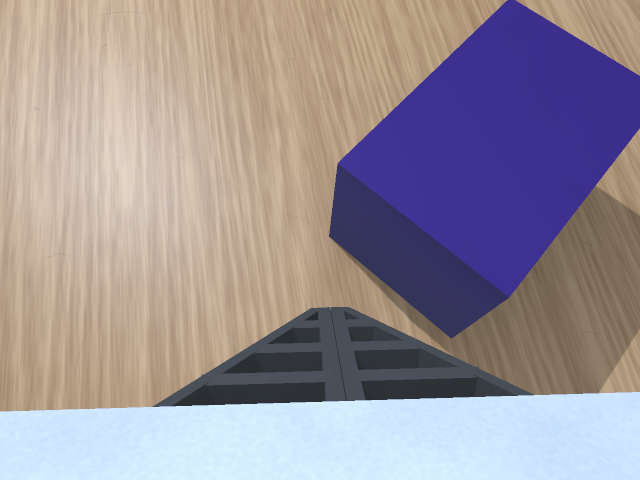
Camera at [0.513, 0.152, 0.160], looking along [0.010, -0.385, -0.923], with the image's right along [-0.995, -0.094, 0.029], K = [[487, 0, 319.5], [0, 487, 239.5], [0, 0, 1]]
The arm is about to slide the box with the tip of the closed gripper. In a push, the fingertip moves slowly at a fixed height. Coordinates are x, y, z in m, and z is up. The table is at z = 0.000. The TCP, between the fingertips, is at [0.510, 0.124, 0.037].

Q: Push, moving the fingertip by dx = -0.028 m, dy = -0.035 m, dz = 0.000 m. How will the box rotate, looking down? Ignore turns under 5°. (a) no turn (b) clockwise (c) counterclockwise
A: a

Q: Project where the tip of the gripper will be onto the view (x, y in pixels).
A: [438, 211]

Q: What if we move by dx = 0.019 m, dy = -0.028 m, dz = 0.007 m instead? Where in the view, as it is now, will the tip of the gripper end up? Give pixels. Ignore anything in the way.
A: [268, 205]

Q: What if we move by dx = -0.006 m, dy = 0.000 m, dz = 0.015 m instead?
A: [358, 312]
